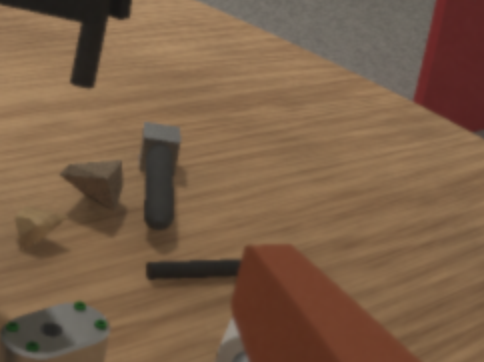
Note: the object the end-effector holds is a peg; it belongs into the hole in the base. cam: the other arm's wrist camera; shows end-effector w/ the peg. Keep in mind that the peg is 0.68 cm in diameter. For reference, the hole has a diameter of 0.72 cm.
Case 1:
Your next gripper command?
Tilt the peg's back end 4.7° to the left and 3.6° toward the viewer, pivoting on its tip. Shift the peg 8 mm toward the viewer. Then push it straight in.
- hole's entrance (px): (51, 329)
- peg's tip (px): (82, 84)
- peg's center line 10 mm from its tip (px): (89, 48)
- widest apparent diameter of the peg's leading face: 25 px
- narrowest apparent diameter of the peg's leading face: 7 px
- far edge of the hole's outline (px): (52, 322)
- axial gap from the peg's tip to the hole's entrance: 75 mm
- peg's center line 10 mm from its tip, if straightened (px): (86, 49)
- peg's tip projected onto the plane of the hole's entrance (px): (52, 315)
